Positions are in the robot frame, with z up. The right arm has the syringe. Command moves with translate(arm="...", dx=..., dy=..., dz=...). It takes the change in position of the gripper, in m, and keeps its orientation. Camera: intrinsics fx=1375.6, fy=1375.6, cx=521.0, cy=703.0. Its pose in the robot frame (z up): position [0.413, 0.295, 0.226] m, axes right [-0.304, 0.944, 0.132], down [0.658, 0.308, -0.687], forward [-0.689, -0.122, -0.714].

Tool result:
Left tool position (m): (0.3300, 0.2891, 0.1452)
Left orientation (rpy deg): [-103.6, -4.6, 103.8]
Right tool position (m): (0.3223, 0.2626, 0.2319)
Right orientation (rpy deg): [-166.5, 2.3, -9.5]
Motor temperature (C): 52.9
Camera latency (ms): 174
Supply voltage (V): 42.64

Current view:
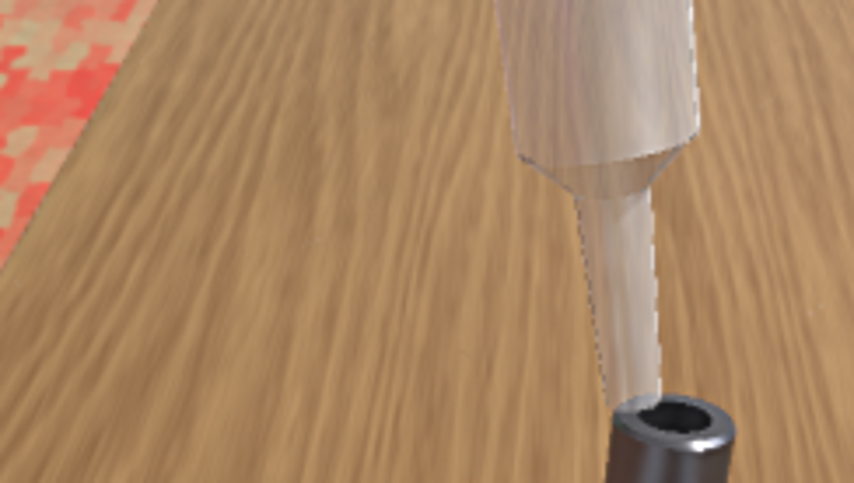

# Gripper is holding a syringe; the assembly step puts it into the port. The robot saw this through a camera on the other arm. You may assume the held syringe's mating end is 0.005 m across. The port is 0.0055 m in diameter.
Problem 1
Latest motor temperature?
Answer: 52.9 C
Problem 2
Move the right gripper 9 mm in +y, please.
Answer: translate(arm="right", dx=0.0000, dy=0.0090, dz=0.0000)
